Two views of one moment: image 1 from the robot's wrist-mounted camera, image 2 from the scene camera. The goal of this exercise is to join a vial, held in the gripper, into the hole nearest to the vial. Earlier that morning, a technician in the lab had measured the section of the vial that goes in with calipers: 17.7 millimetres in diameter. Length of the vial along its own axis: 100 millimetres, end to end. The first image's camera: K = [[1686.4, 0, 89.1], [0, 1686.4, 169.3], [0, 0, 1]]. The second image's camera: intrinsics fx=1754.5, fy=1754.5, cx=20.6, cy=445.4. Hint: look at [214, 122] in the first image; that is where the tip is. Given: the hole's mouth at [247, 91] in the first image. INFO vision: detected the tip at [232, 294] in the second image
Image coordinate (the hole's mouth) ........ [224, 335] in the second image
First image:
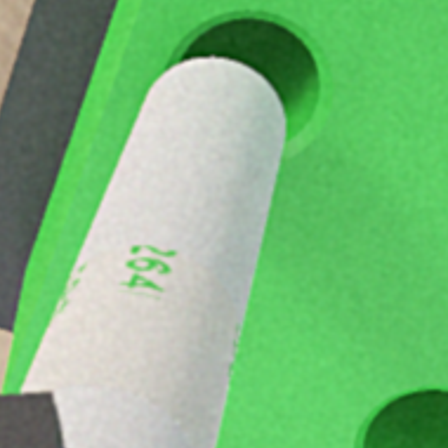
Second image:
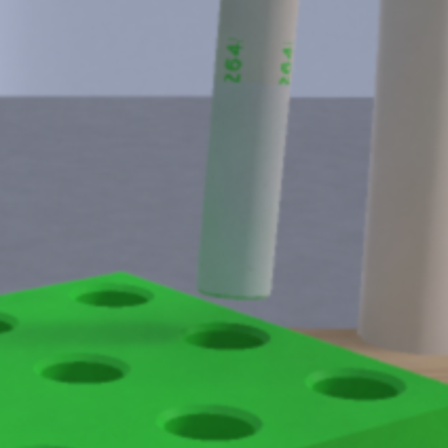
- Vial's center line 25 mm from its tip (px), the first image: [184, 213]
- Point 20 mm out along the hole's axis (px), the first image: [251, 153]
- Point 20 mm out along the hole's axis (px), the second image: [228, 253]
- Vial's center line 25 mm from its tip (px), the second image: [242, 188]
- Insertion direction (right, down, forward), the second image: [-0.01, 0.93, 0.36]
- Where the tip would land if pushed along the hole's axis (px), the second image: [230, 331]
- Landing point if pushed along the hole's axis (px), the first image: [214, 95]

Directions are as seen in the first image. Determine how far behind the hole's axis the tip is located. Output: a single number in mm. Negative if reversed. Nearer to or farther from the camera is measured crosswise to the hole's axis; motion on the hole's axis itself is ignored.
0.3

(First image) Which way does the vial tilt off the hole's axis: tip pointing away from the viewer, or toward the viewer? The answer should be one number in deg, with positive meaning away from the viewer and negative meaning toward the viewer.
-1

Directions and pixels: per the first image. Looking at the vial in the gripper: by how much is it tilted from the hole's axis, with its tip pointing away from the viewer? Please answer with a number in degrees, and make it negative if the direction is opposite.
-1

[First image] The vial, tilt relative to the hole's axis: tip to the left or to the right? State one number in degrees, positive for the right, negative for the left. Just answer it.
8

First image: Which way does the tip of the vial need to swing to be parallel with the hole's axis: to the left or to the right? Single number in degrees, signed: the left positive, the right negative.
8

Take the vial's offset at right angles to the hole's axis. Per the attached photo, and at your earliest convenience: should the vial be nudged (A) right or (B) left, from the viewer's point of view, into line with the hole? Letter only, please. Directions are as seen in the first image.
A

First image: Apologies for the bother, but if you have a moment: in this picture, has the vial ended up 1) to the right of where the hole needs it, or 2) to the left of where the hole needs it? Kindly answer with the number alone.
2

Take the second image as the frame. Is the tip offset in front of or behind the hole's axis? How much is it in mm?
4.0 mm behind

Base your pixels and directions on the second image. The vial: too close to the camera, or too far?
Too far
